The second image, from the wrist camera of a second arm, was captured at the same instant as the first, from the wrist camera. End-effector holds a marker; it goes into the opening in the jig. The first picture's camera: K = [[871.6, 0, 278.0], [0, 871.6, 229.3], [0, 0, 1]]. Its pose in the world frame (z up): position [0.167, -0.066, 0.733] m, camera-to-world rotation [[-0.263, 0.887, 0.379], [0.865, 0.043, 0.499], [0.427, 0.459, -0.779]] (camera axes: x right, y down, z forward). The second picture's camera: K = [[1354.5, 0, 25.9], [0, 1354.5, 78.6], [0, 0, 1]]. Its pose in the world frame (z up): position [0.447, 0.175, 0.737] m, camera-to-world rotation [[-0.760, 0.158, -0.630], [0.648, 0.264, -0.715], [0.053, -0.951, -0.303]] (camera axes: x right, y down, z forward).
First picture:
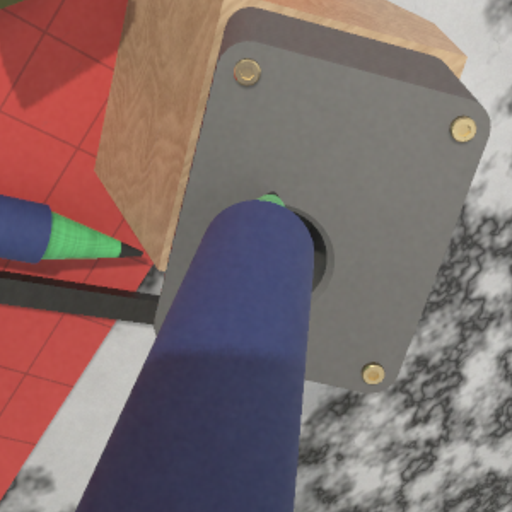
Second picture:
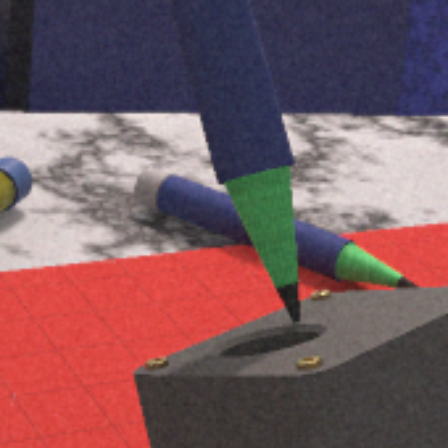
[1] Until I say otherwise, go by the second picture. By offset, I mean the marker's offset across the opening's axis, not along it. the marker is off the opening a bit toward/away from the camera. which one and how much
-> away, 12.4 mm
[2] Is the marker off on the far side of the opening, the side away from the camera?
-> Yes
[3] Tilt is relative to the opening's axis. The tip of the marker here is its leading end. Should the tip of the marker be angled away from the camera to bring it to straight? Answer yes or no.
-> yes
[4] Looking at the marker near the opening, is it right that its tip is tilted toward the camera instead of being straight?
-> Yes
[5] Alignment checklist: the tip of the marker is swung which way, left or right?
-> right
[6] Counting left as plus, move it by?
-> 6.9 mm
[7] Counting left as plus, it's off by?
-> -6.9 mm
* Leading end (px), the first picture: (273, 195)
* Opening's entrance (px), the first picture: (271, 262)
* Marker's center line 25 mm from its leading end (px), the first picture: (262, 237)
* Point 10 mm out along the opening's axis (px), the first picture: (272, 285)
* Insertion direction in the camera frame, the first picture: [-0.02, -0.40, 0.92]
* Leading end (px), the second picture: (296, 321)
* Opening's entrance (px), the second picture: (267, 340)
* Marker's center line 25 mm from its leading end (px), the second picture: (266, 209)
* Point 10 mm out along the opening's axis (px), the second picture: (256, 293)
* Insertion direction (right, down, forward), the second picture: [0.23, 0.97, -0.03]
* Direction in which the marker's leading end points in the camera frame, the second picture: [0.24, 0.96, -0.15]
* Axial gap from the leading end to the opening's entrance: 0.3 mm
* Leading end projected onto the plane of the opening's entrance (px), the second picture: (297, 322)
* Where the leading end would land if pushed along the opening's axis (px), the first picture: (273, 195)
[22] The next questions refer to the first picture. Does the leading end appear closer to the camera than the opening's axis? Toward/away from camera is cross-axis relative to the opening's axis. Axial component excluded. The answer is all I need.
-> Yes
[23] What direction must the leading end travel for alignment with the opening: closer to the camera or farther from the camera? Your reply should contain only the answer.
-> Farther
